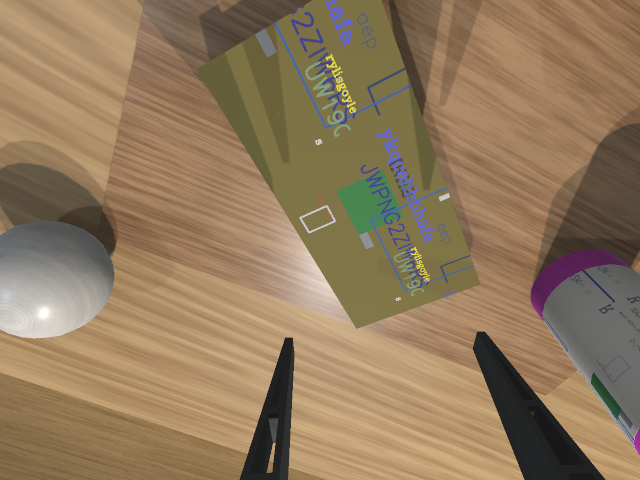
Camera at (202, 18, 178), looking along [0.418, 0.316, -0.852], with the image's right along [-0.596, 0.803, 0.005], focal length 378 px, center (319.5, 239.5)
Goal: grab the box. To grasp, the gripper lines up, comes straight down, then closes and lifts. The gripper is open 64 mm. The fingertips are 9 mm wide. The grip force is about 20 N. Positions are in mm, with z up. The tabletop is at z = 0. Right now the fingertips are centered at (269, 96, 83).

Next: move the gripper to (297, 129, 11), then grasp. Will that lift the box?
No.

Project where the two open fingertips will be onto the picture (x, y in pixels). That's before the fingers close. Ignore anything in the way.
(320, 301) and (431, 298)

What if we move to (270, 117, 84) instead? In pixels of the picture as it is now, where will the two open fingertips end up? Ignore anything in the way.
(337, 372) and (511, 367)

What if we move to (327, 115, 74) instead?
(256, 419) and (397, 415)

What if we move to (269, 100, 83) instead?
(302, 350) and (481, 344)
